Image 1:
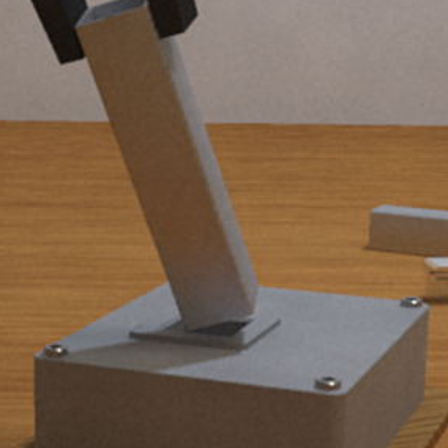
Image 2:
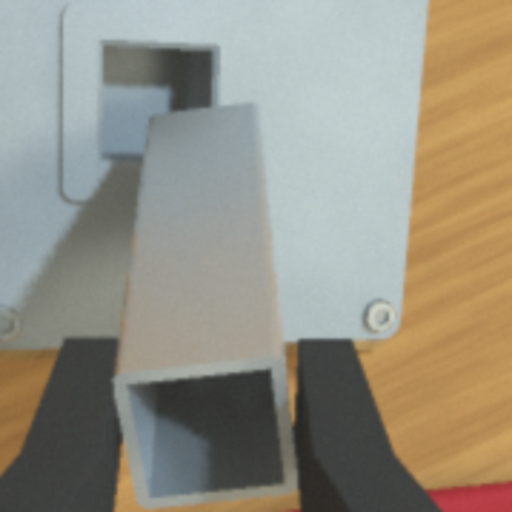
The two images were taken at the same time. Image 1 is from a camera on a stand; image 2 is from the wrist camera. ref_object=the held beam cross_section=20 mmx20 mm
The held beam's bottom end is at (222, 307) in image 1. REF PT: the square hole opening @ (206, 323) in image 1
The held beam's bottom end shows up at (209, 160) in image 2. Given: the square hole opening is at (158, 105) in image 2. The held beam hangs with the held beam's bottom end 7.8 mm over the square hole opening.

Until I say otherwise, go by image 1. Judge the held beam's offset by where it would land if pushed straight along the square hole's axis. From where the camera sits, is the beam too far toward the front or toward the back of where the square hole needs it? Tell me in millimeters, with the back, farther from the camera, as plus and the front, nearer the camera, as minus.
-11.3 mm
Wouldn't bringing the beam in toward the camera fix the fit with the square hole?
No
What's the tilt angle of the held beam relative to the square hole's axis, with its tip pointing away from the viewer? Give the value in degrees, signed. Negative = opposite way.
11
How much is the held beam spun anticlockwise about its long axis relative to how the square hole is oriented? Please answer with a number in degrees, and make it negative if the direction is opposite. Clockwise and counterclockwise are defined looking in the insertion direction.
12
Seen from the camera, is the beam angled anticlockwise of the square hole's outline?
Yes
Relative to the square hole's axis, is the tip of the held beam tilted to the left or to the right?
Right
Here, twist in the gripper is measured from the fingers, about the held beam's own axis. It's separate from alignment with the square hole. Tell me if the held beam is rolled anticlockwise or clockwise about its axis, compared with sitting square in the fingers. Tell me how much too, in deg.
8 degrees anticlockwise
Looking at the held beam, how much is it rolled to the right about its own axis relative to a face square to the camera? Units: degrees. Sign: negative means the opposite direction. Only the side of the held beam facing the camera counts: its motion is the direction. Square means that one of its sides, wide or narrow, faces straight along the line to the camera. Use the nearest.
-14
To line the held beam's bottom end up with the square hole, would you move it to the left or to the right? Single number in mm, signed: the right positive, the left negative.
-4.5
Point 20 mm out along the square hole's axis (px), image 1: (207, 256)
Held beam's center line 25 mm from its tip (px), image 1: (194, 228)
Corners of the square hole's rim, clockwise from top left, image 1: (160, 328), (186, 312), (251, 319), (228, 335)
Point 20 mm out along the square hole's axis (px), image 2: (185, 112)
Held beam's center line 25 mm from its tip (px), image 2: (209, 216)
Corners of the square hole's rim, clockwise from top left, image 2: (104, 45), (214, 50), (210, 163), (102, 161)
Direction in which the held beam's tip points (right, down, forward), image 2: [-0.01, -0.53, 0.85]
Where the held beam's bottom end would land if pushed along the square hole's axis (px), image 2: (198, 156)
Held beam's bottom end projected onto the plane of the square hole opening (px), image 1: (222, 333)
